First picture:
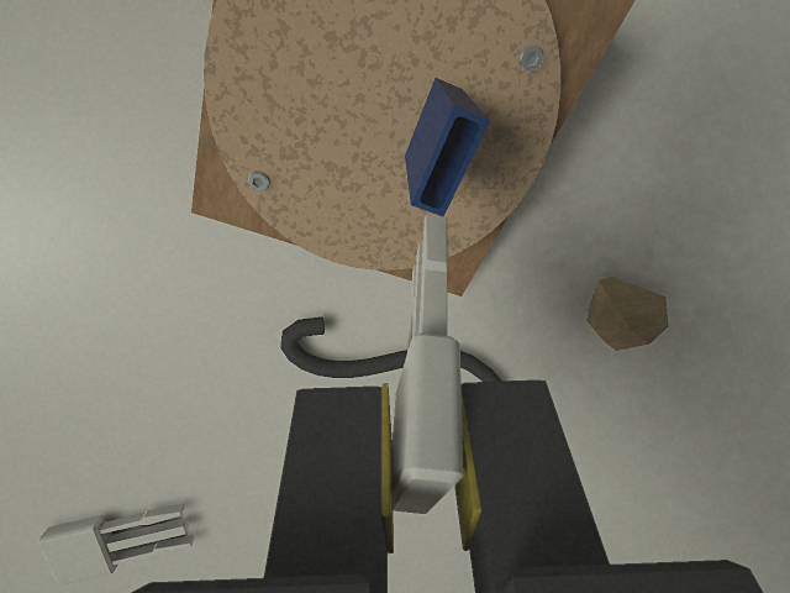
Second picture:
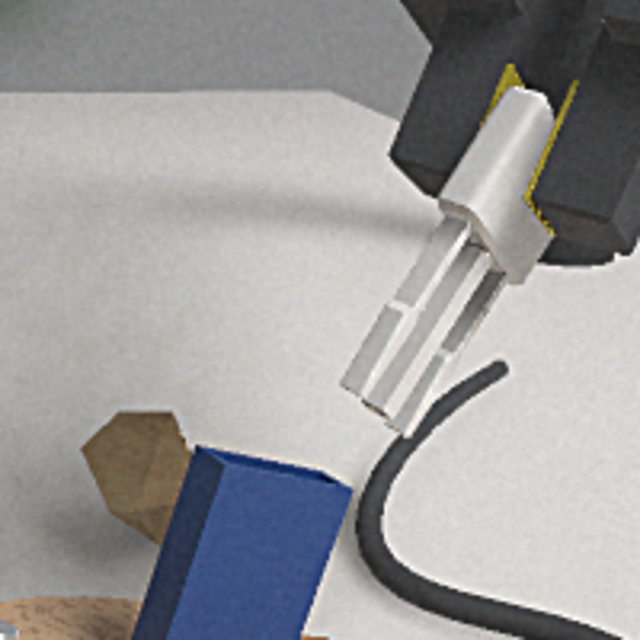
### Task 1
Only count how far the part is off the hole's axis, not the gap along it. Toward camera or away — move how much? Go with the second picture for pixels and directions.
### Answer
9.6 mm toward the camera.
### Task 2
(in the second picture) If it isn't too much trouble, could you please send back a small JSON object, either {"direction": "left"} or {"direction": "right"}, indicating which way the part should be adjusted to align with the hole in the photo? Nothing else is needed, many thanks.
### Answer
{"direction": "left"}
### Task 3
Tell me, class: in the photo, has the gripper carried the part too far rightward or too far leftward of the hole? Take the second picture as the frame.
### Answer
It has carried it too far rightward.
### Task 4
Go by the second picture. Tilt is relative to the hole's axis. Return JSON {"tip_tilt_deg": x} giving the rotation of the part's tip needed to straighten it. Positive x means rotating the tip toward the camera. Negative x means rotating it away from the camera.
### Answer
{"tip_tilt_deg": -12}
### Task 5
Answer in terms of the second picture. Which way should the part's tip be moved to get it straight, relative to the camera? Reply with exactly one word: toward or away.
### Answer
away
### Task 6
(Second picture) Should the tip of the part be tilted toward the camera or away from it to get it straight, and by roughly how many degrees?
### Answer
Away from the camera, 12°
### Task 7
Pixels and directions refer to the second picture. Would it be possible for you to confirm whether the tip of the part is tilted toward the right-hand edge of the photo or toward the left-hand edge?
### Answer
It is tilted toward the left-hand edge.
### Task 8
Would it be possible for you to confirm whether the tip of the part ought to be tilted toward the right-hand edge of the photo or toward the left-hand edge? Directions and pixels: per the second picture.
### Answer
It ought to be tilted toward the right-hand edge.
